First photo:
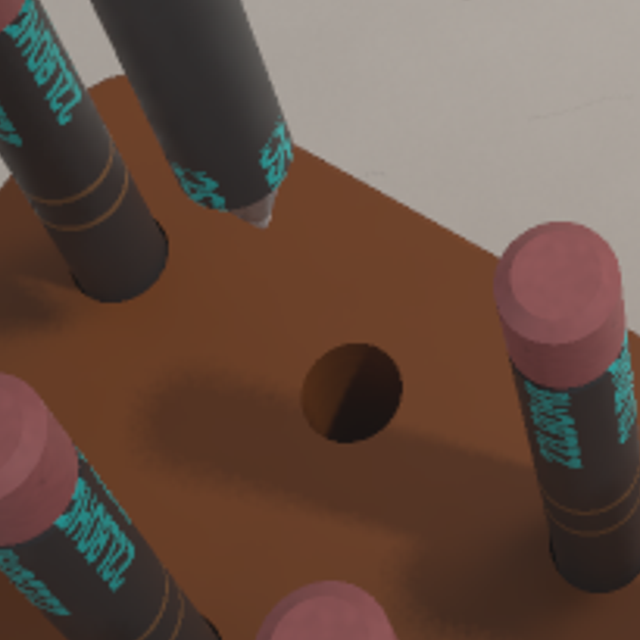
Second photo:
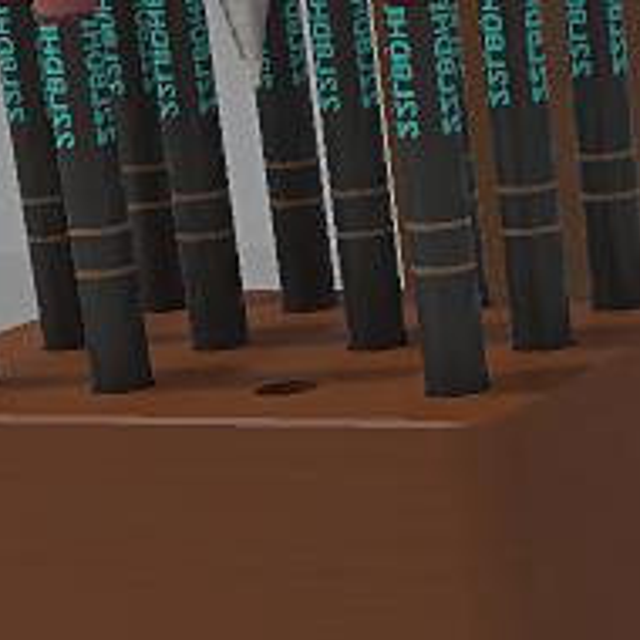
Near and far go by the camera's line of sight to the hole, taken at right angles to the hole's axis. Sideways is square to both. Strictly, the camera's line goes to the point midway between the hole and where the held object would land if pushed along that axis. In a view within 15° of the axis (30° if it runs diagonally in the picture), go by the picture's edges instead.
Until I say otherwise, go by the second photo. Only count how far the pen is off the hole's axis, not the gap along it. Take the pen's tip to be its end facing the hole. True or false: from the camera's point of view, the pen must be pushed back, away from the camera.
False

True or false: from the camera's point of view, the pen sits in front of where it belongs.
False

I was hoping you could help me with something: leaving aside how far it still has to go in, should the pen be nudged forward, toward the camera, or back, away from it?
forward

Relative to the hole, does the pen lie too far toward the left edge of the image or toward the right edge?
It lies too far toward the right edge.

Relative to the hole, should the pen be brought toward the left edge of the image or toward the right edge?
It should be brought toward the left edge.
